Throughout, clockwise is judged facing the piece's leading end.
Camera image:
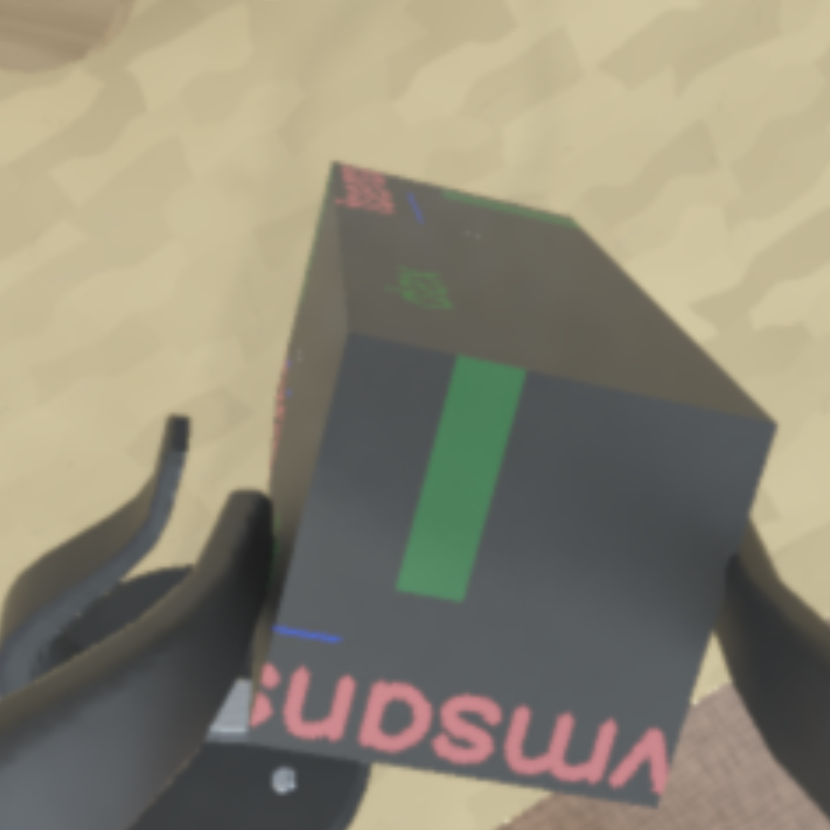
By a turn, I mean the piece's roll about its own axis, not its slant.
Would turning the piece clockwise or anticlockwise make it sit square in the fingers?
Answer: Clockwise

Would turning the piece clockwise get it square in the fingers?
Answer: Yes
